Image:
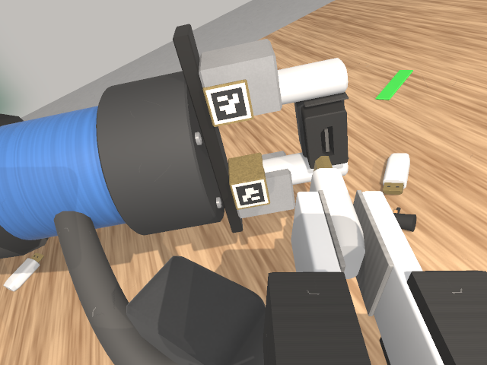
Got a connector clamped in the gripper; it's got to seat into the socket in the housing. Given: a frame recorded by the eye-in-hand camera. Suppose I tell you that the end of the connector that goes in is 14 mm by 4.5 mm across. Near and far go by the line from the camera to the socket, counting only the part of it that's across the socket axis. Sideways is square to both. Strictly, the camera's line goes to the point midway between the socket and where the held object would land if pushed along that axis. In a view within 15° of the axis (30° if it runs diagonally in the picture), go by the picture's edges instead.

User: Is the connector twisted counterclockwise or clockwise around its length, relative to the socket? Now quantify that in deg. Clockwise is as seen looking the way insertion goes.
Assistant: clockwise, 12 deg
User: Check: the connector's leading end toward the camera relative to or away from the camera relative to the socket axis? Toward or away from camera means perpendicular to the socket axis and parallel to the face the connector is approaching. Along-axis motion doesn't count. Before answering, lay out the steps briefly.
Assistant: Tip at [319, 171], socket at [327, 142]
Gap along the axis ≈ 20.0 mm
Pushed straight in, it lands at [310, 141]
Its miss has a component of 5.8 px toward the camera
Scale that way ≈ 1.97 px/mm
Offset = 5.8 / 1.97 = 2.9 mm
Answer: toward
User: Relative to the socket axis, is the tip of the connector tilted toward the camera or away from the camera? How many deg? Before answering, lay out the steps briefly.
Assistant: Tip at [319, 171]
30 mm back along its center line: [336, 230]
If it were straight, that would be at [337, 231]
The difference has a component of 1.3 px toward the camera
At about 2.19 px/mm, that's 1.3 / 2.19 = 0.6 mm
Its tail end leans asin(0.6 / 30) = 1° that way, so its tip points away from the camera
Answer: away, 1 deg
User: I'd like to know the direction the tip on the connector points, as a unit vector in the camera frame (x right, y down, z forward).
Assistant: [-0.01, -0.62, 0.78]
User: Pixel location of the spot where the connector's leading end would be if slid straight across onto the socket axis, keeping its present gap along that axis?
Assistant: [338, 171]
